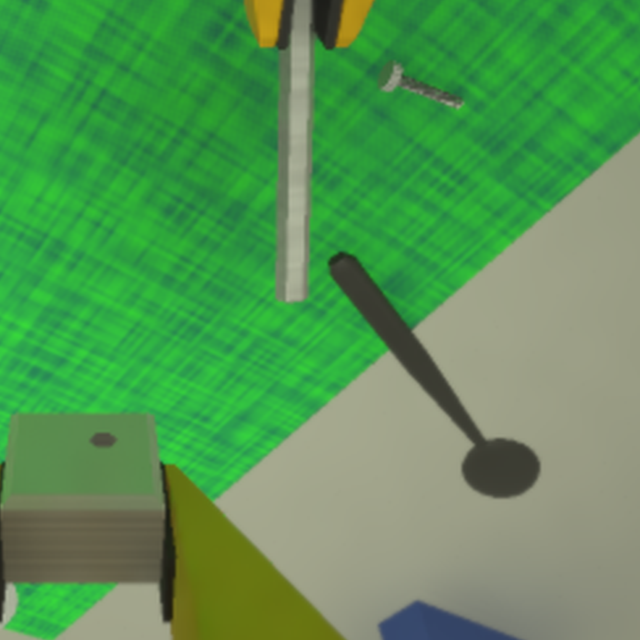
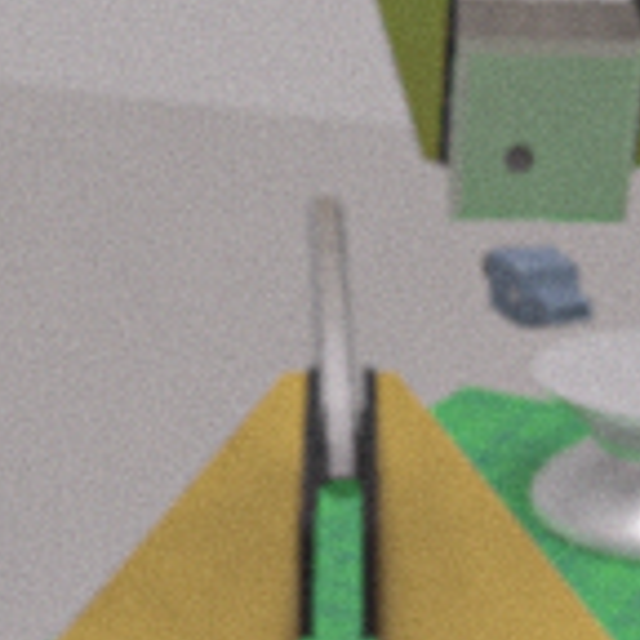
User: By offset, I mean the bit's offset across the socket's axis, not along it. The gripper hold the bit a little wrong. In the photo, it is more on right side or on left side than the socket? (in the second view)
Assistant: Left side

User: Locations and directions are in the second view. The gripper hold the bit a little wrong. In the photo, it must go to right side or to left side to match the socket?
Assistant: Right side

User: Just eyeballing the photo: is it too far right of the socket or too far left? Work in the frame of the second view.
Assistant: It's too far left.

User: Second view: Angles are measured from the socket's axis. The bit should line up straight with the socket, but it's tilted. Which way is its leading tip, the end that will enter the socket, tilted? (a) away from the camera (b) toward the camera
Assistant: b

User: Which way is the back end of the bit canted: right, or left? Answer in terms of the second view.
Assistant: It's canted right.

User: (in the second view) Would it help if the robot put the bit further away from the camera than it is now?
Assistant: Yes
